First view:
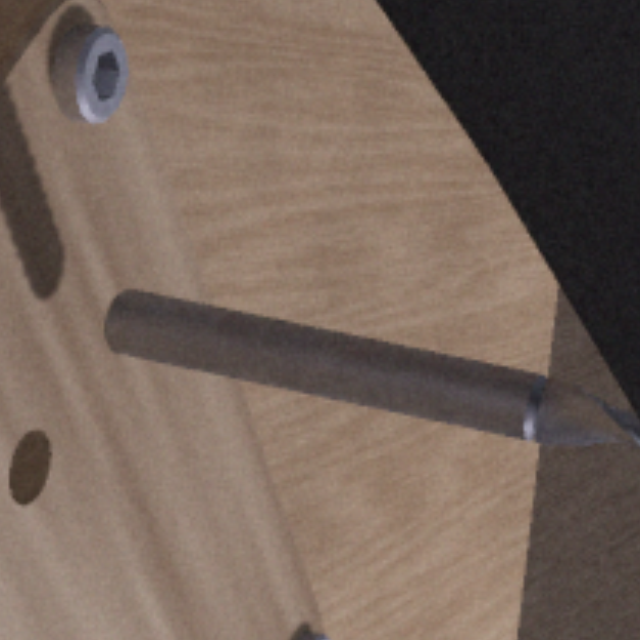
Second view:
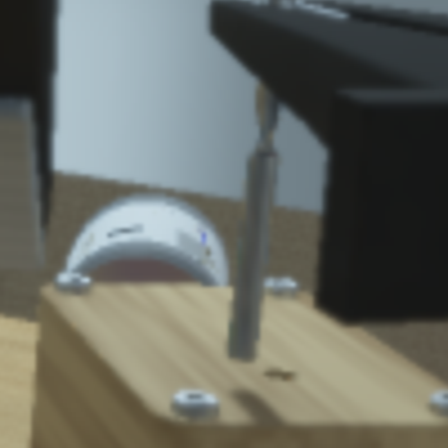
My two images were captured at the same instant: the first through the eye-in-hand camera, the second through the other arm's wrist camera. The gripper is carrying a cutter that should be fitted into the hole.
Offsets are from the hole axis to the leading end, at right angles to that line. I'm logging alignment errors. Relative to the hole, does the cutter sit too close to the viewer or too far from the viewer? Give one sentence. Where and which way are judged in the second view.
It sits too close to the viewer.
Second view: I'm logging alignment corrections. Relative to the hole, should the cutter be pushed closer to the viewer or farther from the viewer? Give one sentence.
It should be pushed farther from the viewer.
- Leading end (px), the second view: [240, 359]
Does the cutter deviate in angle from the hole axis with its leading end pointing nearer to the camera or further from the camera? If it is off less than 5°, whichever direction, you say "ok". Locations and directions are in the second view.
ok
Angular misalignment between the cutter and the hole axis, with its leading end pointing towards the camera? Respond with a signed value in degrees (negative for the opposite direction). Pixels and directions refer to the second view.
+2.7
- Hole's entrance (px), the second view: [280, 374]
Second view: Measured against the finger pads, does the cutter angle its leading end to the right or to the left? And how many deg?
Left, 4.1°
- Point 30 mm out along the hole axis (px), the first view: [481, 541]
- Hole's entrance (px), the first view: [30, 467]
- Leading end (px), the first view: [117, 319]
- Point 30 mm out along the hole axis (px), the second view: [301, 164]
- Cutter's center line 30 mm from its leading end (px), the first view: [565, 413]
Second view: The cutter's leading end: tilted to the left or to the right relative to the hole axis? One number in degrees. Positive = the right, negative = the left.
-1.0
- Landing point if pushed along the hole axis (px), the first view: [62, 311]
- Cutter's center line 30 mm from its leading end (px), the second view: [265, 140]
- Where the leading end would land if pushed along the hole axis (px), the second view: [238, 386]
